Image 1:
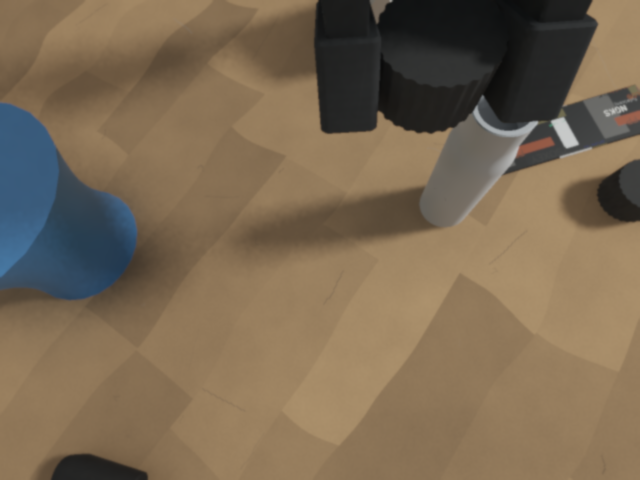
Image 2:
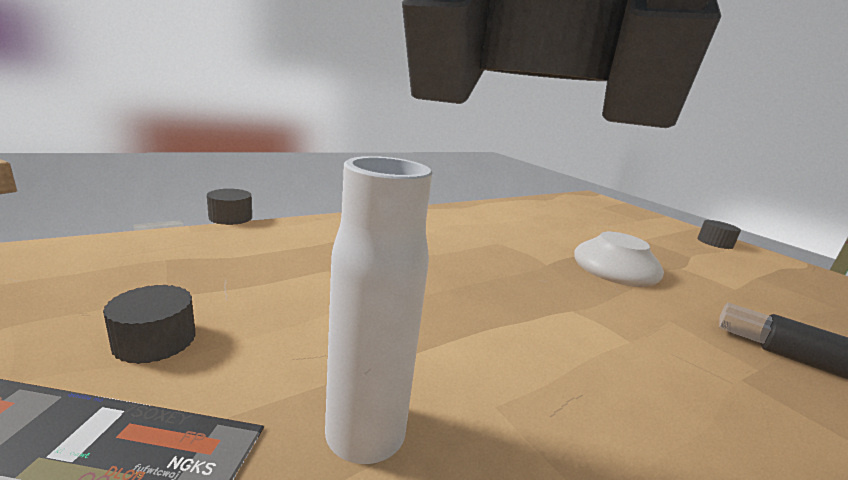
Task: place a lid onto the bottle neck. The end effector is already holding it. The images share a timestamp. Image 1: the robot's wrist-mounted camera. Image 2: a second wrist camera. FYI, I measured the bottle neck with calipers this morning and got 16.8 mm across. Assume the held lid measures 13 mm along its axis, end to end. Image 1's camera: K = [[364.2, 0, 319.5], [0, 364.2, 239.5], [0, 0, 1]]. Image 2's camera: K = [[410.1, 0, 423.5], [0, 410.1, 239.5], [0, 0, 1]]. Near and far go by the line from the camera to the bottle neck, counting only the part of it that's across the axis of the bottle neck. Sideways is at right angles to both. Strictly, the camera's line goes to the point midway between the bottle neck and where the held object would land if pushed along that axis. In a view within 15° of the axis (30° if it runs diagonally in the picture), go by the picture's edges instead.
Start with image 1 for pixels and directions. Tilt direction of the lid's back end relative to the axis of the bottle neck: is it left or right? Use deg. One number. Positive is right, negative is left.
+1

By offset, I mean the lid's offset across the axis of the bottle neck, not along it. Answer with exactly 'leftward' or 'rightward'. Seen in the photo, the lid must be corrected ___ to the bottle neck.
rightward

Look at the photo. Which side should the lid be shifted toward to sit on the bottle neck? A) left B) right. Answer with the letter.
B

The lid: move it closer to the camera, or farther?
Farther
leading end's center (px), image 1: (424, 86)
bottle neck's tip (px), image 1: (506, 106)
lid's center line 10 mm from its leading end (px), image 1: (436, 46)
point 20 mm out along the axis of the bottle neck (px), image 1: (546, 43)
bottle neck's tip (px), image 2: (388, 165)
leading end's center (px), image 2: (542, 75)
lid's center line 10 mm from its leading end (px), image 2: (554, 9)
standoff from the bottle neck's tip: 19 mm
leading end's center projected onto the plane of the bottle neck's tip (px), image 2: (519, 183)
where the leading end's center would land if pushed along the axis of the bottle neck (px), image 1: (410, 137)

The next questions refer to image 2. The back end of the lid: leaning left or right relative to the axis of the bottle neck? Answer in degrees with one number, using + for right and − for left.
-1

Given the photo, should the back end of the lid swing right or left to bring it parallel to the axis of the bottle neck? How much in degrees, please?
1° right
